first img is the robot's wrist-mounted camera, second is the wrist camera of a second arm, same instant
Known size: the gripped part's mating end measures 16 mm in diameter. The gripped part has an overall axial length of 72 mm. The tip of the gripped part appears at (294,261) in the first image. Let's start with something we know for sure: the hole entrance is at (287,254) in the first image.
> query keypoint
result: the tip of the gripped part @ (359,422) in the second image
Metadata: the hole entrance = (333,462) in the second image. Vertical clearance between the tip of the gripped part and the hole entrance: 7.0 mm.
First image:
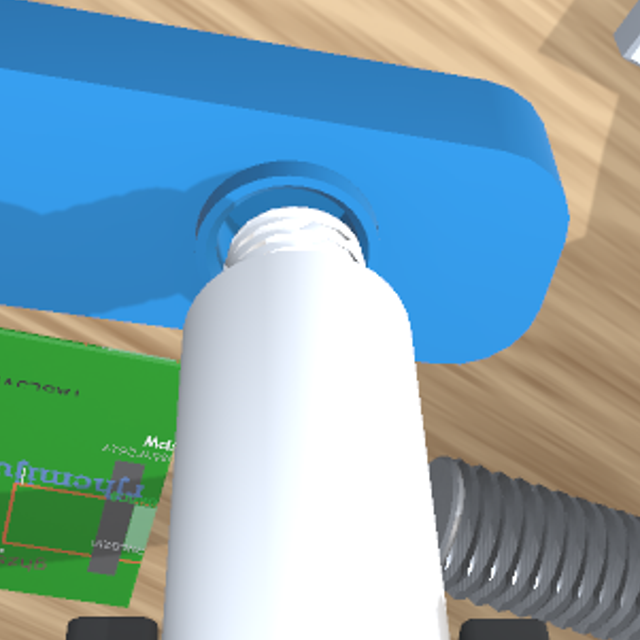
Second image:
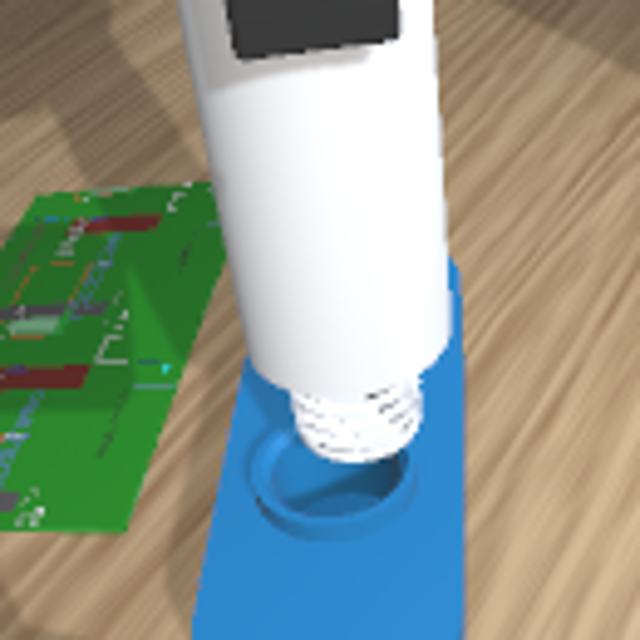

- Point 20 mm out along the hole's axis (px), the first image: (290,362)
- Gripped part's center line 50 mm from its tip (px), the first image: (304,599)
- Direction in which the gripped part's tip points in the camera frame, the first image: [-0.05, -0.63, 0.78]
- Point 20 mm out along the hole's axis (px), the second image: (314,343)
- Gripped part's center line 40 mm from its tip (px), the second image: (322,139)
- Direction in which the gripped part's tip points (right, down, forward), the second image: [0.07, 0.63, 0.78]
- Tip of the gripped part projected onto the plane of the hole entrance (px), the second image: (365,461)
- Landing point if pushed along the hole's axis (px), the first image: (293,226)
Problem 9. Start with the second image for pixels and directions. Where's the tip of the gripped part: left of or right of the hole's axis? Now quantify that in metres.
Right, 0.004 m
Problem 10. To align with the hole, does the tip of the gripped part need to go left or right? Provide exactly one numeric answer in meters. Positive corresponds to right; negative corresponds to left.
-0.004
